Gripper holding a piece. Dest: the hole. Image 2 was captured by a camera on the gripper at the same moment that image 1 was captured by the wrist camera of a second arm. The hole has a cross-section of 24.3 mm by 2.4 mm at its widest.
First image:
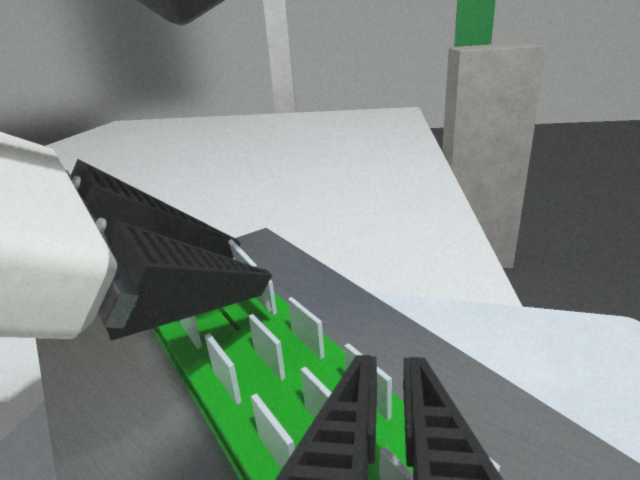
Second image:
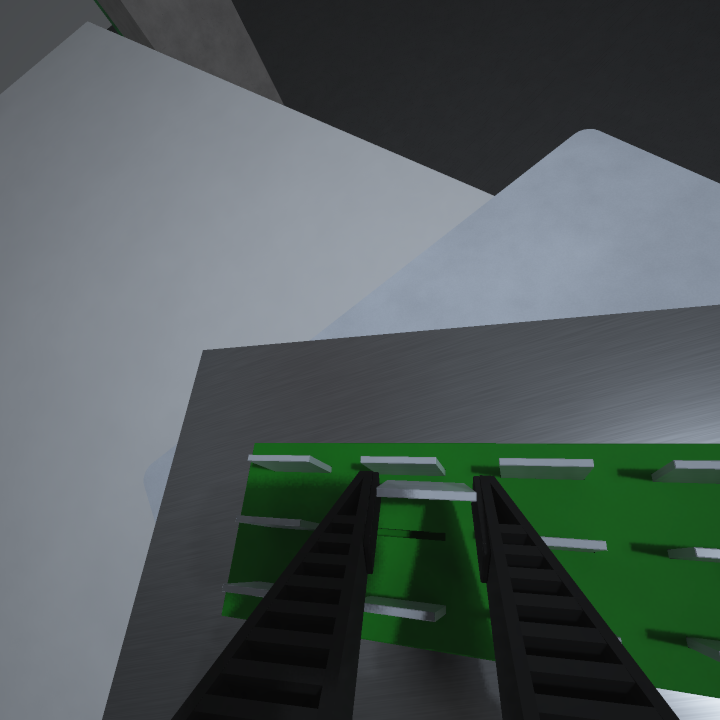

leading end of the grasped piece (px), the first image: (258, 297)
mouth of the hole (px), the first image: (229, 318)
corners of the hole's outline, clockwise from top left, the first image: (217, 308), (221, 307), (241, 329), (237, 331)
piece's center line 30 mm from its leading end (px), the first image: (242, 255)
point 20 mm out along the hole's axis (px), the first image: (222, 285)
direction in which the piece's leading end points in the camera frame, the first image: [0.13, 0.74, 0.66]
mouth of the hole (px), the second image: (408, 534)
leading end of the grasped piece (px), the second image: (425, 484)
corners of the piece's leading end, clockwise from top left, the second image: (387, 479), (464, 483), (464, 490), (387, 486)
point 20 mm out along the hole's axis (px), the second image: (393, 529)
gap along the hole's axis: 10.1 mm
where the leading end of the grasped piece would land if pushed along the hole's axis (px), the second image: (430, 489)
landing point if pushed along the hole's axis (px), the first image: (260, 314)
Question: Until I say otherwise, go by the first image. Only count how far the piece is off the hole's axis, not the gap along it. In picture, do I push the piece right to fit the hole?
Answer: No
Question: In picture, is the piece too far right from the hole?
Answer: Yes
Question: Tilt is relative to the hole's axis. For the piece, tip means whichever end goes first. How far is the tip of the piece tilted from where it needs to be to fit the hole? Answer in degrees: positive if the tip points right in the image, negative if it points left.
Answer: +8°
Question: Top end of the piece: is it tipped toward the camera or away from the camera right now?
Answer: toward
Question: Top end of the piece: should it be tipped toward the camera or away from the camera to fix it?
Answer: away
